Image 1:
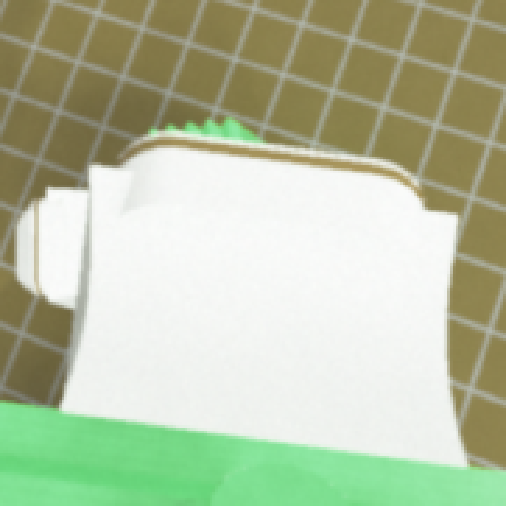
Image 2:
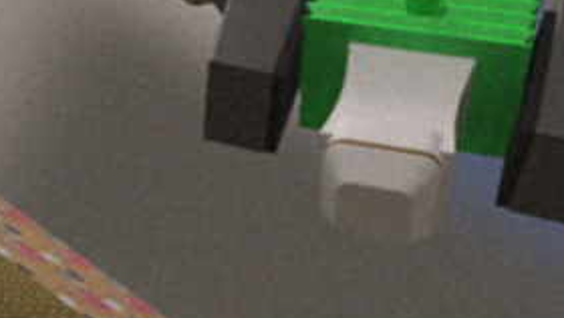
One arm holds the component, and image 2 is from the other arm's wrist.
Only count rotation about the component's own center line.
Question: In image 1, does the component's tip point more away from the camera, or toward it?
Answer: away

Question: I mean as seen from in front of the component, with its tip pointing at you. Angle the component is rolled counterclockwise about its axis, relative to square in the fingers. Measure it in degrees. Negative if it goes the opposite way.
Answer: 5
